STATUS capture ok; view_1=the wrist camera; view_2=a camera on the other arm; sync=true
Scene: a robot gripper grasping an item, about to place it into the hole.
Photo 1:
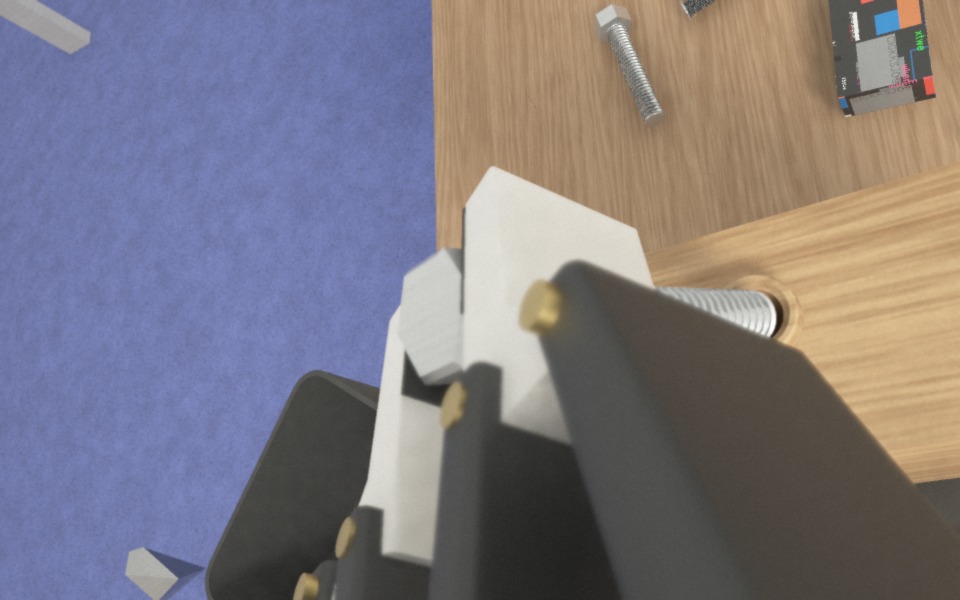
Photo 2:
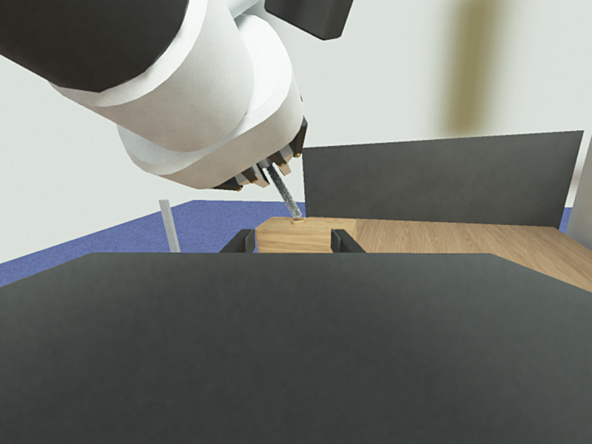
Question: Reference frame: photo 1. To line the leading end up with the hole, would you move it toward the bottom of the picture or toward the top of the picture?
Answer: Up
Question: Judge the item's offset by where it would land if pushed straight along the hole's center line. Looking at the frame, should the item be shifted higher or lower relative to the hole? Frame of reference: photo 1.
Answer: Higher
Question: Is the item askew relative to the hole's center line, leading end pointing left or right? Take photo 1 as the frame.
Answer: Right
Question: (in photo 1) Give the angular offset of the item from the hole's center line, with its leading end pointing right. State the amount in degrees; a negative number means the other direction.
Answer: 22
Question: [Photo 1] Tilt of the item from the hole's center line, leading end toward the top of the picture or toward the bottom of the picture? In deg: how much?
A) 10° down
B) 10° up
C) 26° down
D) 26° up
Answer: B
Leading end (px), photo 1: (753, 317)
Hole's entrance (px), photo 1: (752, 314)
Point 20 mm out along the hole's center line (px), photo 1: (719, 282)
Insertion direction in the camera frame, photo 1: [0.53, 0.28, 0.80]
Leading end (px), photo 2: (297, 216)
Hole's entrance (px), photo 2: (298, 219)
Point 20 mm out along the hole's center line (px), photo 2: (296, 200)
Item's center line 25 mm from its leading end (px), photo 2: (285, 195)
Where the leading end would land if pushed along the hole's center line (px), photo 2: (298, 219)
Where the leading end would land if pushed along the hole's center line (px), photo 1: (758, 322)
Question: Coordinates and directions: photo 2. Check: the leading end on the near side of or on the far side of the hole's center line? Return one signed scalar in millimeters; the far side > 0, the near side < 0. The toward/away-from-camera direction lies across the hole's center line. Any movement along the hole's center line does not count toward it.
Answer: -1.9
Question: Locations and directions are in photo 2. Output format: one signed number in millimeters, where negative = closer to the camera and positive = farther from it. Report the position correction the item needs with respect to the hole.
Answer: 1.9
